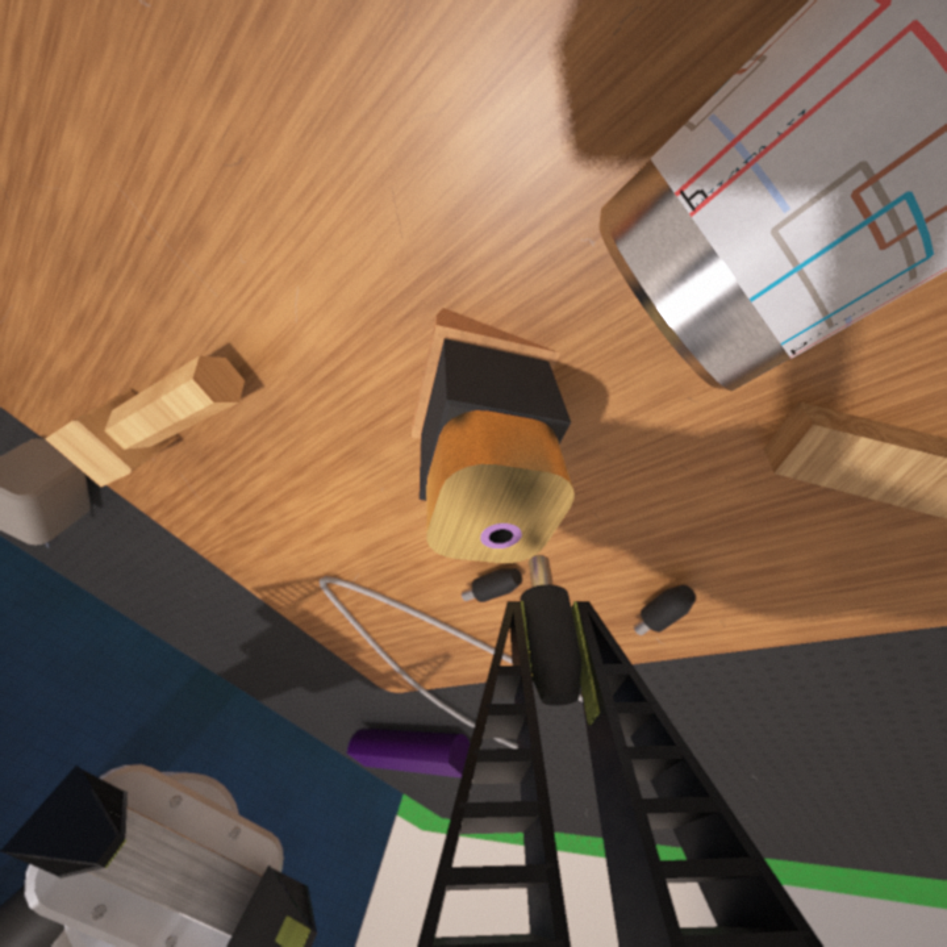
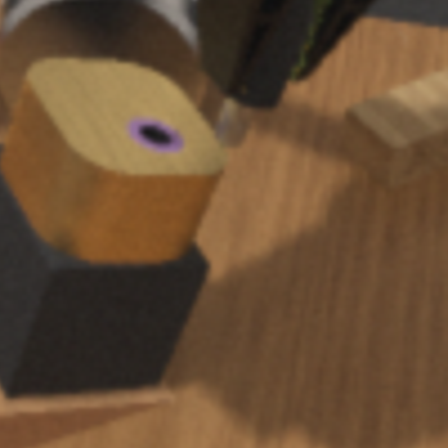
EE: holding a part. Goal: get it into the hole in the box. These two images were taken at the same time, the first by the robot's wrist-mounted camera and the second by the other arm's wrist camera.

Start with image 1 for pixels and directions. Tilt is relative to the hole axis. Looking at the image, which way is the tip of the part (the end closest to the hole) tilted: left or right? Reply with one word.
right
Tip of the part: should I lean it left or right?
Left.
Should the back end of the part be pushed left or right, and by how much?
Right, 2°
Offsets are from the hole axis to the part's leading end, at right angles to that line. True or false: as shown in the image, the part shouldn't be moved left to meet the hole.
False
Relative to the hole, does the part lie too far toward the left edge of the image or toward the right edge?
It lies too far toward the right edge.
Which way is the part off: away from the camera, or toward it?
away
